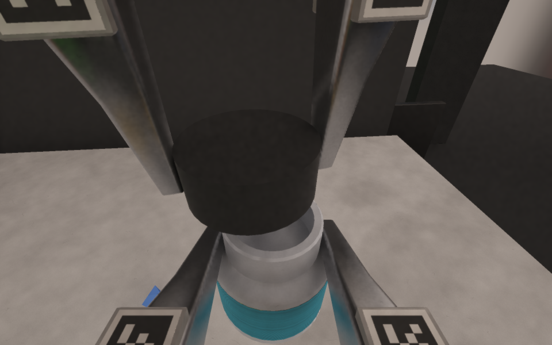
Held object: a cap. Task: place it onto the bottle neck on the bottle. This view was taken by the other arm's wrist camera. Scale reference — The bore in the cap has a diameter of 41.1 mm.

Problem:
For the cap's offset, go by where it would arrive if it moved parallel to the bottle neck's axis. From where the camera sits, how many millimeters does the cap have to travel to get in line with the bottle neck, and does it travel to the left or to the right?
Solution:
7.2 mm, to the right
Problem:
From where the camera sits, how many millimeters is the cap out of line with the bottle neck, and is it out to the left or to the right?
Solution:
7.2 mm, to the left
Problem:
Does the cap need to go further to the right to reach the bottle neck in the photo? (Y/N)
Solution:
Y
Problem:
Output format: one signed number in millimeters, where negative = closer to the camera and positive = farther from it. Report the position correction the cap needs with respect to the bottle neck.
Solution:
-2.4
